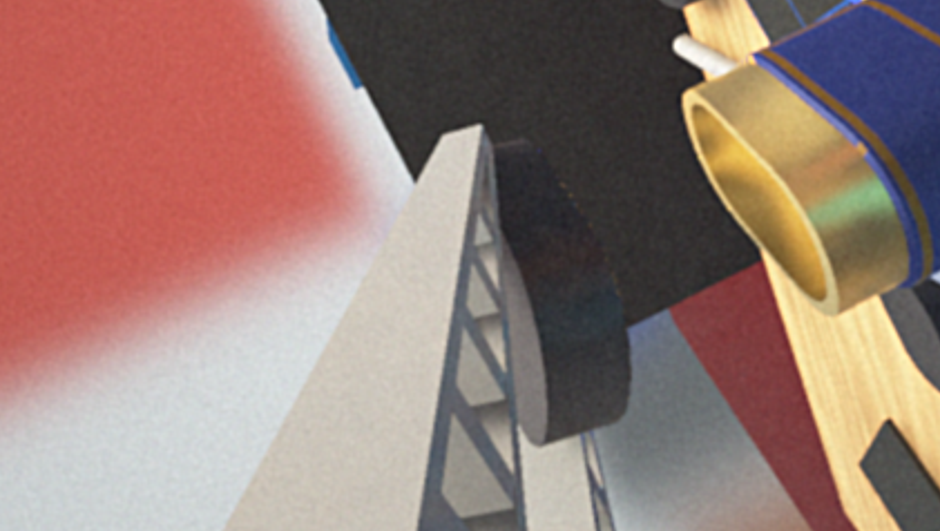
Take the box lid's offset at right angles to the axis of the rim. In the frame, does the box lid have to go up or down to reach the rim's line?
It has to go down in the frame.
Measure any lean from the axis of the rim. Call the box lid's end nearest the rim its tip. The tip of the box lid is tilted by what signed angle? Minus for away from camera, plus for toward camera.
-16°
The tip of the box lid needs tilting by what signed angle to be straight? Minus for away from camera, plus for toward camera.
+16°
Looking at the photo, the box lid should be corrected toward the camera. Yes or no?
Yes
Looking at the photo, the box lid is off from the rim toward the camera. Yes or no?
No
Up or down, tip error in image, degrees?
Down 11°
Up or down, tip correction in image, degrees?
Up 11°
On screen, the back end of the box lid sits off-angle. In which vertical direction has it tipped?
Up
